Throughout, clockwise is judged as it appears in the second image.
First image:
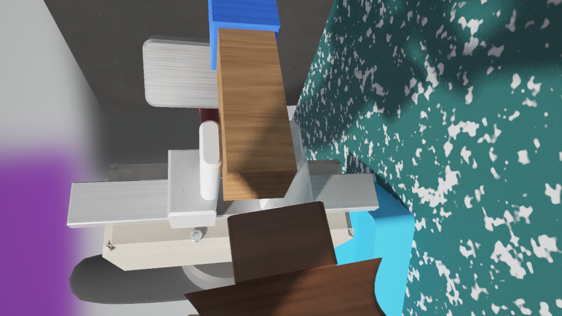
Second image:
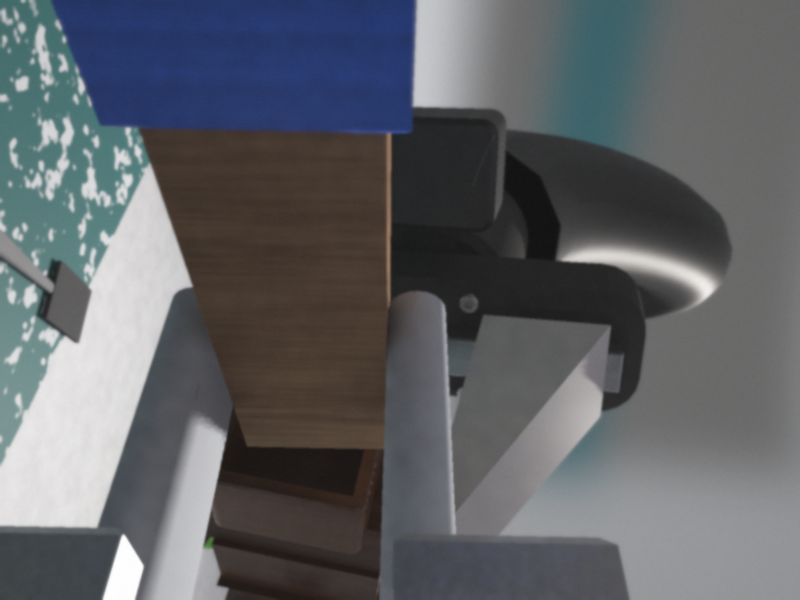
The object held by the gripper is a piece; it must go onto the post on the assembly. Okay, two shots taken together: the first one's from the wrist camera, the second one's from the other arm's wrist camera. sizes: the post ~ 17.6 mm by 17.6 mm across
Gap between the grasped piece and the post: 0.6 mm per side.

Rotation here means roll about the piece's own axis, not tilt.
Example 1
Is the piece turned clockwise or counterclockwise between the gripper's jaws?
Counterclockwise
